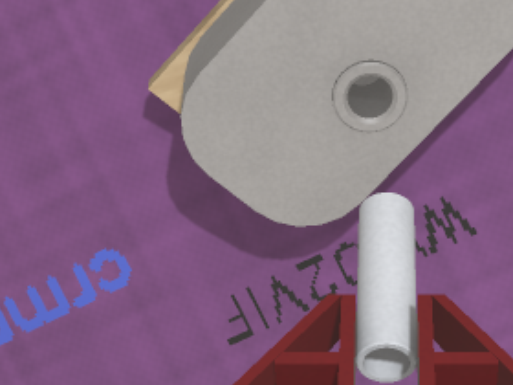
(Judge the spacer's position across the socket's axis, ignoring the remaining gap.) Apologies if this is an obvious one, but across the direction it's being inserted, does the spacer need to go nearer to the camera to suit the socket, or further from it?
further

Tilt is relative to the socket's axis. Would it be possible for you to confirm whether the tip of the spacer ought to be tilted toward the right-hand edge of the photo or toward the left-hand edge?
It ought to be tilted toward the left-hand edge.

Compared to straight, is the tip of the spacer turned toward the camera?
Yes

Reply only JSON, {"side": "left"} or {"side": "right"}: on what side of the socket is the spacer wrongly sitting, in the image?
{"side": "left"}

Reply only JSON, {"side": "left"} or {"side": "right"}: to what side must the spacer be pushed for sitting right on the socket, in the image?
{"side": "right"}

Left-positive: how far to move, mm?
-1.3 mm
